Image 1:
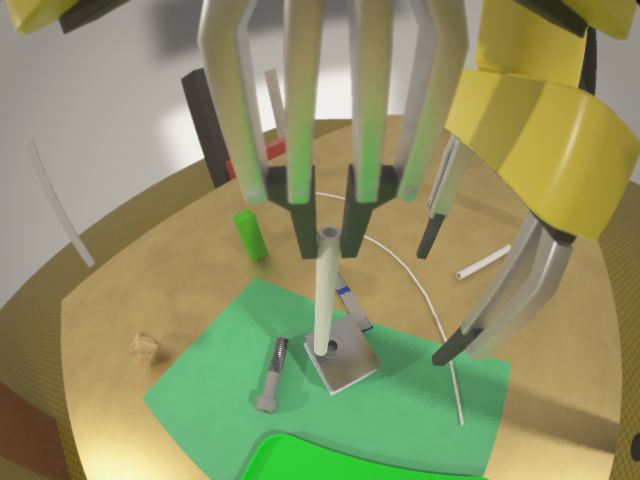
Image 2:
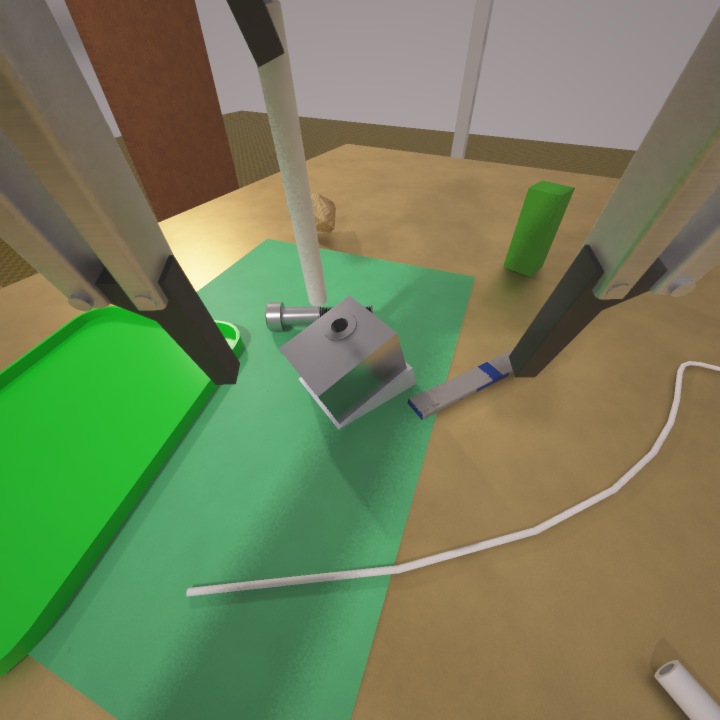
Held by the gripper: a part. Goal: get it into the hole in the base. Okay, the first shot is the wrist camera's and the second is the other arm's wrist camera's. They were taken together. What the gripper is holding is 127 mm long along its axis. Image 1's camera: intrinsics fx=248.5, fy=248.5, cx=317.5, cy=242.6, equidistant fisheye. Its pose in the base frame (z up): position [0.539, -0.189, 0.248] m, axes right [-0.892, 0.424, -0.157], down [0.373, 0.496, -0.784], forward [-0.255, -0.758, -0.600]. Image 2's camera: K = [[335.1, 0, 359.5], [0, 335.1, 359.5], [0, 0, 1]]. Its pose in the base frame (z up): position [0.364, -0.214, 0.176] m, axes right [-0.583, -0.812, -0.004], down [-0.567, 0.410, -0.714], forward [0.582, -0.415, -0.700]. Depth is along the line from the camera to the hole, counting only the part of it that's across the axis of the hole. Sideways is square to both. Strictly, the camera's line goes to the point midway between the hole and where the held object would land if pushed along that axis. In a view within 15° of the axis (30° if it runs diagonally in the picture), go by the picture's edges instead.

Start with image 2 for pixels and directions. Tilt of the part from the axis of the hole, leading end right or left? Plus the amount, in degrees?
12 degrees left
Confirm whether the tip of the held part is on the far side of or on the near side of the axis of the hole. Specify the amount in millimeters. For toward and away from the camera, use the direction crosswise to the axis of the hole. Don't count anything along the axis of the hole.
11.1 mm to the far side
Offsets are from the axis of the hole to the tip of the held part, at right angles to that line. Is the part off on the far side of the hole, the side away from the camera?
Yes
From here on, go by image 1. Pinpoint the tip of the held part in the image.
(320, 349)
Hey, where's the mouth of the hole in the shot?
(331, 346)
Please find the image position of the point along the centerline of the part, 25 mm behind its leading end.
(321, 336)
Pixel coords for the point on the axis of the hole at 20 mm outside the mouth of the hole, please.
(332, 341)
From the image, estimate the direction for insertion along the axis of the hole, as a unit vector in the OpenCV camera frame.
[0.01, 0.58, 0.81]
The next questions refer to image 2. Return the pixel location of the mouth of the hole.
(339, 325)
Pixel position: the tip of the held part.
(318, 299)
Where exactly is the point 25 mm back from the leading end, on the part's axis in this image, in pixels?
(312, 267)
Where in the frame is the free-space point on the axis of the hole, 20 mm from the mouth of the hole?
(328, 303)
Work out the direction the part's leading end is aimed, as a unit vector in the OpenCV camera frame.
[0.03, 0.57, 0.82]
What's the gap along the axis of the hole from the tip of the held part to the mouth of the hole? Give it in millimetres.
17.1 mm
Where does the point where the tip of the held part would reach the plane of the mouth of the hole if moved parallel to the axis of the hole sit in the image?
(327, 317)
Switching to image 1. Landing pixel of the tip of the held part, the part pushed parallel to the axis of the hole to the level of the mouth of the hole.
(320, 353)
